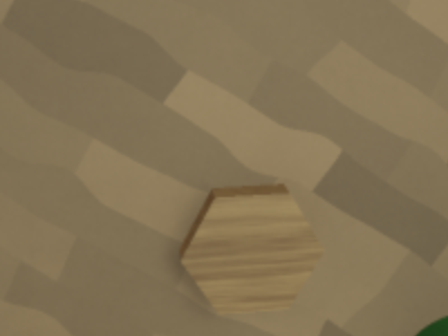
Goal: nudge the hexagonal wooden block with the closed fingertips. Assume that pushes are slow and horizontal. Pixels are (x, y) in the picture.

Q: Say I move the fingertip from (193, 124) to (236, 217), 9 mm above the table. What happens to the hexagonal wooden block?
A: It slides along with almost no turn.
